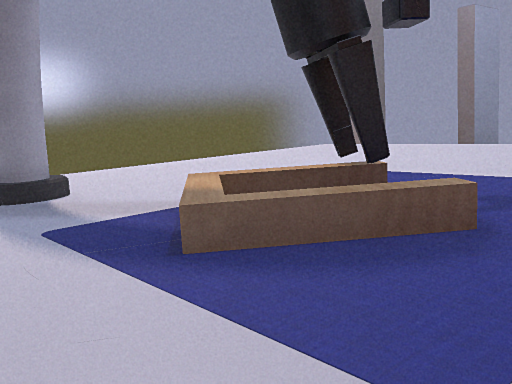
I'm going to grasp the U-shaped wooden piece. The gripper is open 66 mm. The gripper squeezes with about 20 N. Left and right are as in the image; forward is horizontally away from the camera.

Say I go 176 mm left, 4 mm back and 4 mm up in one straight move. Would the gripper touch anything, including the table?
No.
